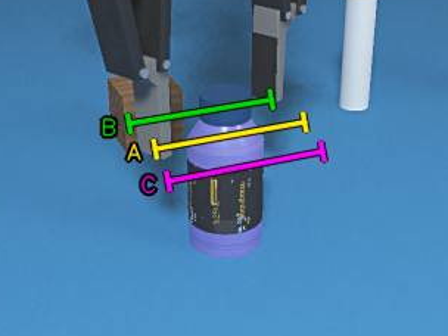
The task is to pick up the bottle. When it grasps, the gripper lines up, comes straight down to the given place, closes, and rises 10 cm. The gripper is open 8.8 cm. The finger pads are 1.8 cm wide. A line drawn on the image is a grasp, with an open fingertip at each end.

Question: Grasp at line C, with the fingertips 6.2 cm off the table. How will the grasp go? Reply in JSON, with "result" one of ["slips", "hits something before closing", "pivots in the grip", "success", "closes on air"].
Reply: {"result": "closes on air"}
